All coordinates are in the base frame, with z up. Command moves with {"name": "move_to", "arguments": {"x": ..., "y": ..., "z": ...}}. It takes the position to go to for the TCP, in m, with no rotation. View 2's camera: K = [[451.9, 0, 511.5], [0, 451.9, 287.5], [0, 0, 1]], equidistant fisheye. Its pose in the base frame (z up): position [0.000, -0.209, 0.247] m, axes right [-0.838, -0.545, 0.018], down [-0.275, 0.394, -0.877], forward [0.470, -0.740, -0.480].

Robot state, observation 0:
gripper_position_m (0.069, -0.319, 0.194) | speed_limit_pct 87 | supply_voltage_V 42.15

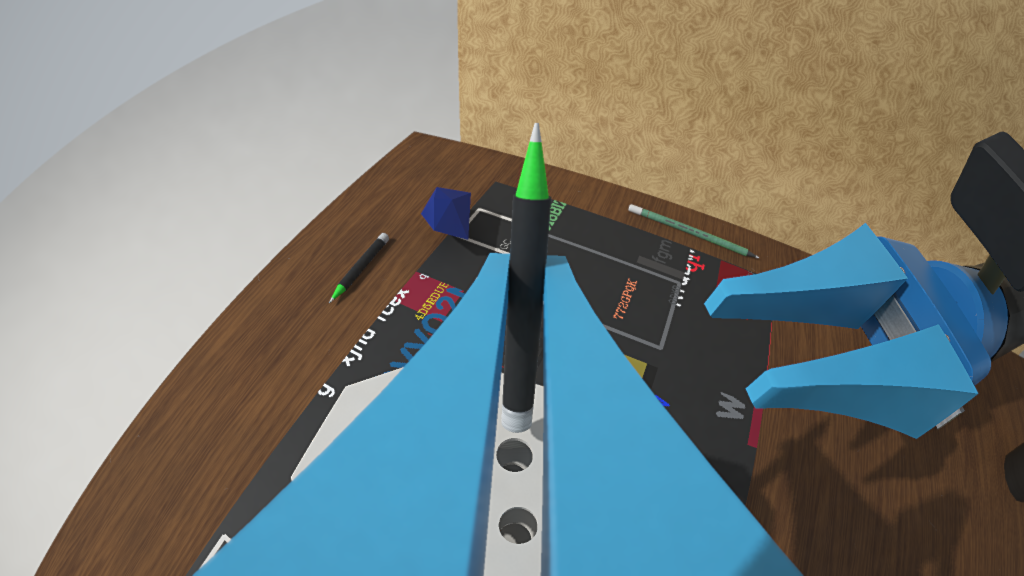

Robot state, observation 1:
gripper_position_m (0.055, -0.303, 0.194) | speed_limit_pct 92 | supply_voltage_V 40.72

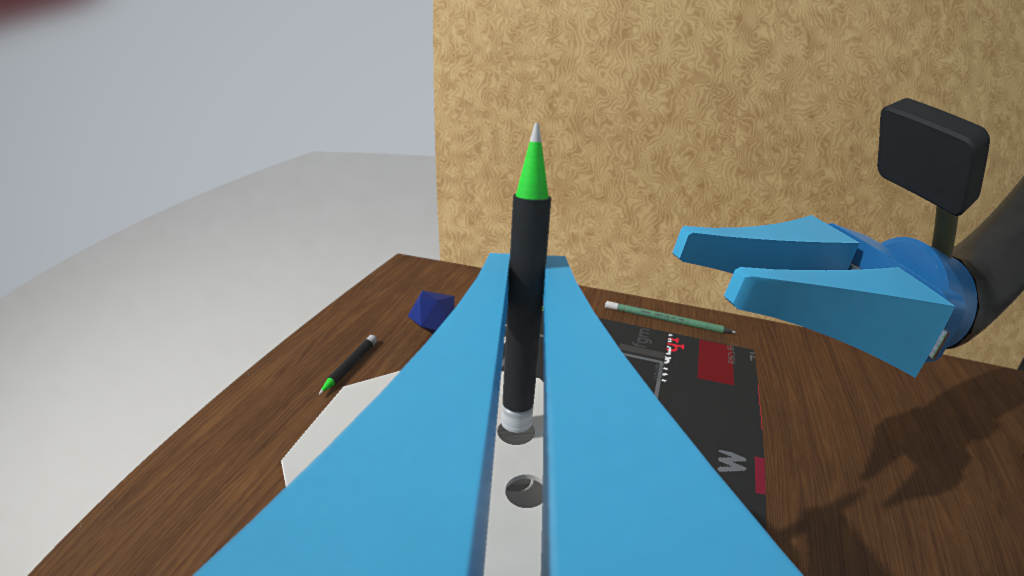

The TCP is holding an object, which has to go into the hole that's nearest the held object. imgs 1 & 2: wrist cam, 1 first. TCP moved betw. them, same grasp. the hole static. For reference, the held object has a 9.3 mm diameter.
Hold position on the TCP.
{"name": "move_to", "arguments": {"x": 0.055, "y": -0.303, "z": 0.194}}

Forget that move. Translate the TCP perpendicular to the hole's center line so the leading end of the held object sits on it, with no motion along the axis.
{"name": "move_to", "arguments": {"x": 0.055, "y": -0.302, "z": 0.194}}

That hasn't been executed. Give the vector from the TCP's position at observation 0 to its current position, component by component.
(-0.014, 0.016, 0.000)

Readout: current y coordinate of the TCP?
-0.303
